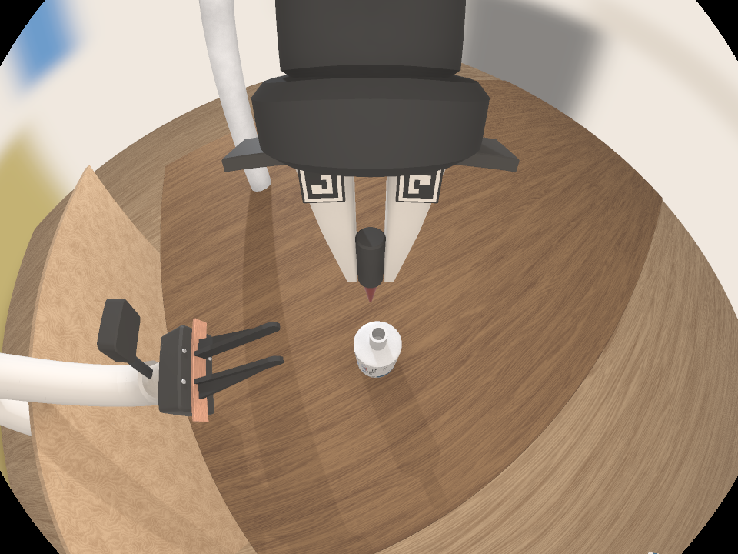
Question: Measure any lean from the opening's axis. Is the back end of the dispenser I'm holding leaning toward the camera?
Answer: No.
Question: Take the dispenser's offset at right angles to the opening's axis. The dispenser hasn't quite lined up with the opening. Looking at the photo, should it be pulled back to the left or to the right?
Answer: It should be pulled back to the right.
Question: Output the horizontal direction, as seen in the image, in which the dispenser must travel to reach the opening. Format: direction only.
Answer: right
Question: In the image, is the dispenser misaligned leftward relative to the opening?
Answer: Yes
